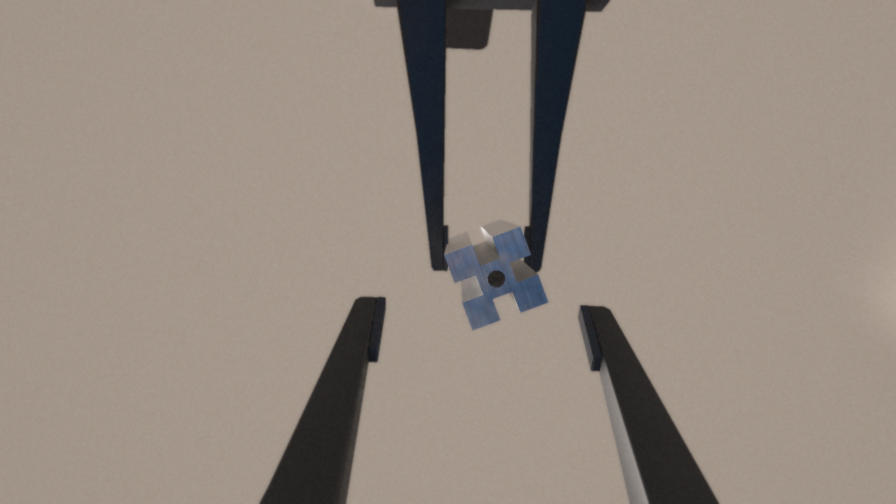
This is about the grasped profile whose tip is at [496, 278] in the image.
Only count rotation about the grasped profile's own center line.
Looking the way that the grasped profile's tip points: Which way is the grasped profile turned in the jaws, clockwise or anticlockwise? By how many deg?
21° clockwise
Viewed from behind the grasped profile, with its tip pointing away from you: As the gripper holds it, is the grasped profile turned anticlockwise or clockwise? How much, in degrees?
21° clockwise
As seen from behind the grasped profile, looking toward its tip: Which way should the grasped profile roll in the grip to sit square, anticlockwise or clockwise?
Anticlockwise
